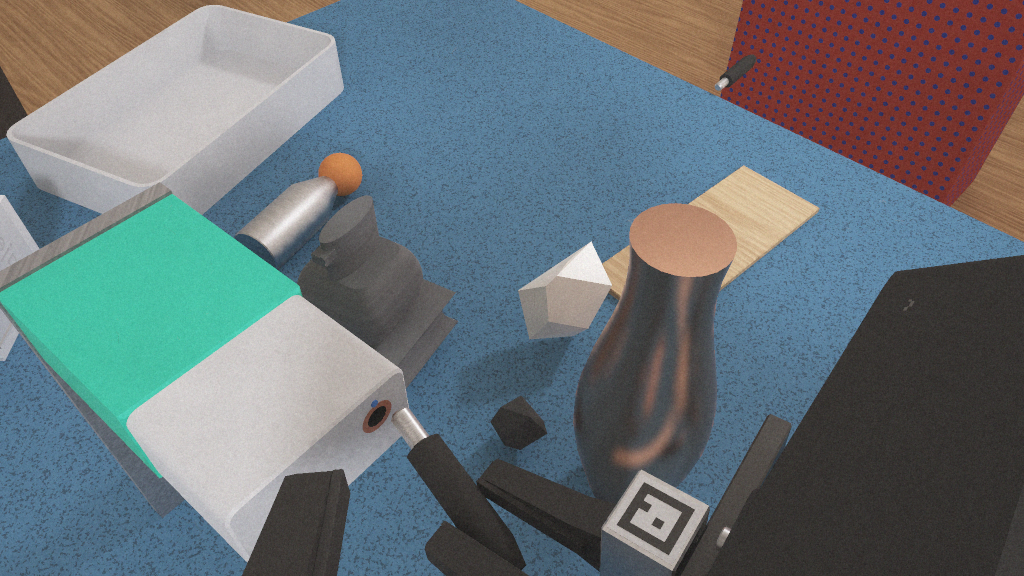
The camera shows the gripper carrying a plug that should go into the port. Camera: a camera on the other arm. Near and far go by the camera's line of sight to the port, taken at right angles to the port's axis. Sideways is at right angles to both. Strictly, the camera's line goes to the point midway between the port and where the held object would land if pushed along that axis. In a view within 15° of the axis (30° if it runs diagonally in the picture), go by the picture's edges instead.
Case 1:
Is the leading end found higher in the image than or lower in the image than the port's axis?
higher
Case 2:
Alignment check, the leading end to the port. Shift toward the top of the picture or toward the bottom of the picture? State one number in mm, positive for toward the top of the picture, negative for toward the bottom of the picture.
-4
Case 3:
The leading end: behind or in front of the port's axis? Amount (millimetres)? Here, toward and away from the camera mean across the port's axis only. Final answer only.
behind, 3 mm
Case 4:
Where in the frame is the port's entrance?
(377,416)
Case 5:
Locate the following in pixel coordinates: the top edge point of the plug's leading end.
(404,407)
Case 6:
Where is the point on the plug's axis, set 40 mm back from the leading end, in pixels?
(493,543)
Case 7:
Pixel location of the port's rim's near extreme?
(372,412)
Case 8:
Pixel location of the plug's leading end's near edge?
(396,410)
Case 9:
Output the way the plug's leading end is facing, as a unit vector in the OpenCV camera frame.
[-0.61, -0.70, 0.36]
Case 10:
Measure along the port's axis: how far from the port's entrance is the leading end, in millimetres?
3 mm
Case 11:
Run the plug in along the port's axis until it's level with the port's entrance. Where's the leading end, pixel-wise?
(391,406)
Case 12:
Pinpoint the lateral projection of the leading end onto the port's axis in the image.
(384,422)
